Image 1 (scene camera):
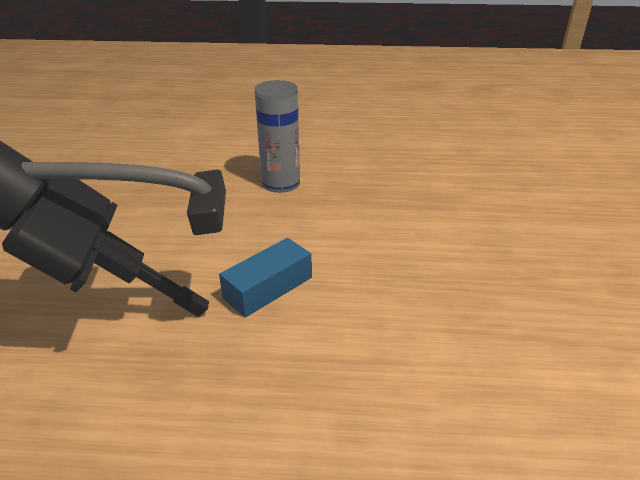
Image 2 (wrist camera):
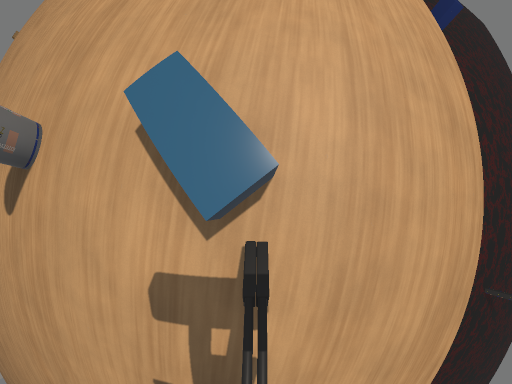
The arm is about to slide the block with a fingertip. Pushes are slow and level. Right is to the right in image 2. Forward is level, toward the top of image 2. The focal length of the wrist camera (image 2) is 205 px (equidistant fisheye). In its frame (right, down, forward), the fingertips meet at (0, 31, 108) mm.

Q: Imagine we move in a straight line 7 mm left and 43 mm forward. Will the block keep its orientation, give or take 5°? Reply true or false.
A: false
